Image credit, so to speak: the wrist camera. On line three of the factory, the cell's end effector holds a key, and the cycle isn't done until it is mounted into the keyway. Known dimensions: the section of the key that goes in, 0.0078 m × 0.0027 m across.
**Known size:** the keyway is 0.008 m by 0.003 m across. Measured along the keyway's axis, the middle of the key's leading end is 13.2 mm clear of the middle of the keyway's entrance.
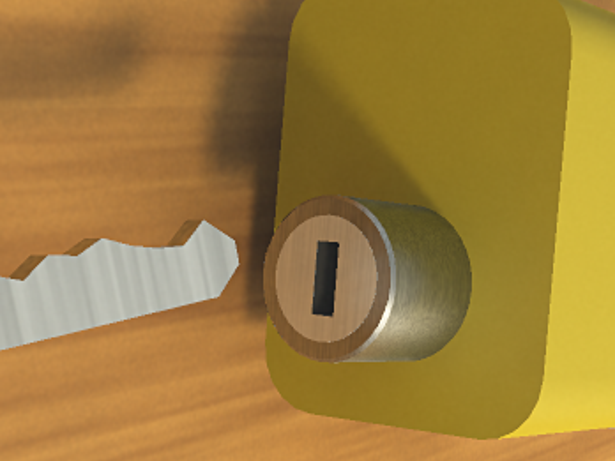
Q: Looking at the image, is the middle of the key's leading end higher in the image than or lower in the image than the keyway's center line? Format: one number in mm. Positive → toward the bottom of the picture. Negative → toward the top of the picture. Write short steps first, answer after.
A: Tip at (228,252), keyway at (325,278)
Gap along the axis ≈ 13.2 mm
Pushed straight in, it lands at (321,259)
Its miss has a component of 19.2 px toward the top of the picture
Scale that way ≈ 9.26 px/mm
Offset = 19.2 / 9.26 = 2.1 mm
Answer: -2.1

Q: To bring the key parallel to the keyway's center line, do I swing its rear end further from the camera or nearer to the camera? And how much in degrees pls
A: 7° nearer

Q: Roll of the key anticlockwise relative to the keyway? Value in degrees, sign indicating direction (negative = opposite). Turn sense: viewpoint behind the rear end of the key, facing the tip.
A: 6

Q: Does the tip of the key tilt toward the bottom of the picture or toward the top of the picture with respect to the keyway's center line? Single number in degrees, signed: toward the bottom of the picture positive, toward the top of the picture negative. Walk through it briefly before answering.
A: Tip at (228,252)
20 mm back along its center line: (37,293)
If it were straight, that would be at (52,239)
The difference has a component of 55.4 px toward the bottom of the picture
At about 11.37 px/mm, that's 55.4 / 11.37 = 4.9 mm
Its rear end leans asin(4.9 / 20) = 14° that way, so its tip points toward the top of the picture
Answer: -14

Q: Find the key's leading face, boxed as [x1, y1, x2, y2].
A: [217, 240, 239, 263]

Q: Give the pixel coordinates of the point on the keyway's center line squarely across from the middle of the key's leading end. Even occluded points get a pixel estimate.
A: (232,273)

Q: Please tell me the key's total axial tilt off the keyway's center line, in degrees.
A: 16
